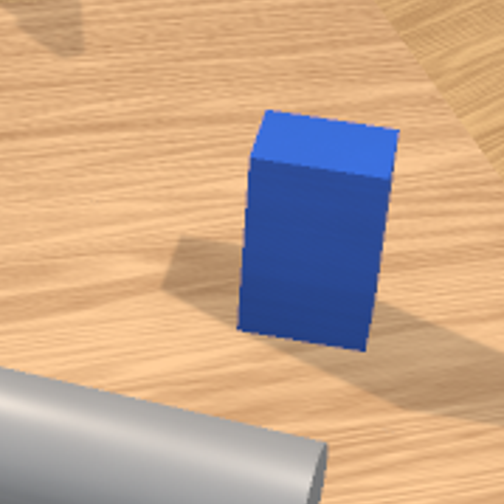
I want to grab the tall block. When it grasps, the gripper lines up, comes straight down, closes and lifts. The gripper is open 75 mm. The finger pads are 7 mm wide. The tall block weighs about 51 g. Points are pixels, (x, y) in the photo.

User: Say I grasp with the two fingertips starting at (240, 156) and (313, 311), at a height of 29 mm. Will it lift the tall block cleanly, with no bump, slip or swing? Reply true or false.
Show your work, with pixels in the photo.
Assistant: Way in: clear.
The fingers overlap it by 32 mm from their tips.
Width at the pads: 29 mm
Once gripped, the pads press on it about 10° from head-on.
Weight: about 51 g
Center of mass: (316, 232), 12 mm horizontally from the middle of where it's gripped
The pads can hold that.
Answer: true
